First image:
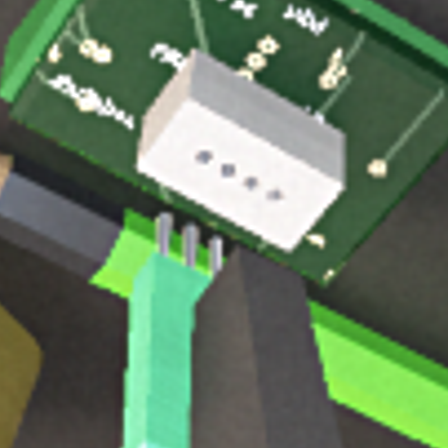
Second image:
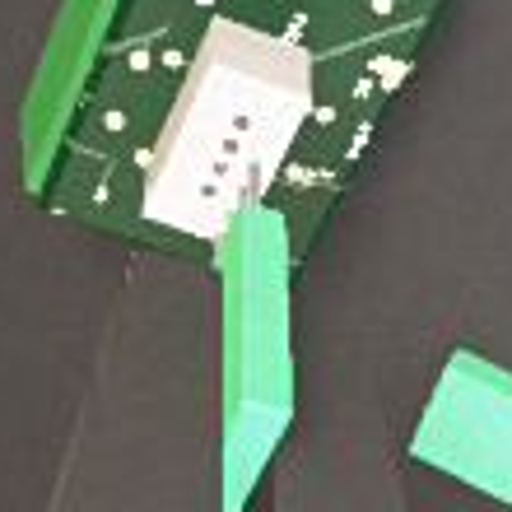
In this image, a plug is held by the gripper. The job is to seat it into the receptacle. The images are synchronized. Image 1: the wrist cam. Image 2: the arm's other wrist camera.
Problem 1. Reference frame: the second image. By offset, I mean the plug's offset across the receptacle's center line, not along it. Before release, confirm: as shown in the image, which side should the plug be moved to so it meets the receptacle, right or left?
Left

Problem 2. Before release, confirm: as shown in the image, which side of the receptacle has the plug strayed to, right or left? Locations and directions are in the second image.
Right

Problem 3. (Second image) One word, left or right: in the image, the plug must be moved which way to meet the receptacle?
left

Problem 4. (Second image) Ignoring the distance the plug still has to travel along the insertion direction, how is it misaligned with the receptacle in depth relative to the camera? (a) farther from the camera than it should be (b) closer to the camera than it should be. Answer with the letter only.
b

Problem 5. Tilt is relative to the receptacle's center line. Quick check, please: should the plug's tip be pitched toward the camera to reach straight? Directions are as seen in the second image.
No

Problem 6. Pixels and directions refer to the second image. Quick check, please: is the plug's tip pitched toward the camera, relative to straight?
Yes

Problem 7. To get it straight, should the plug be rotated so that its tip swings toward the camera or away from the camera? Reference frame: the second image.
Away from the camera
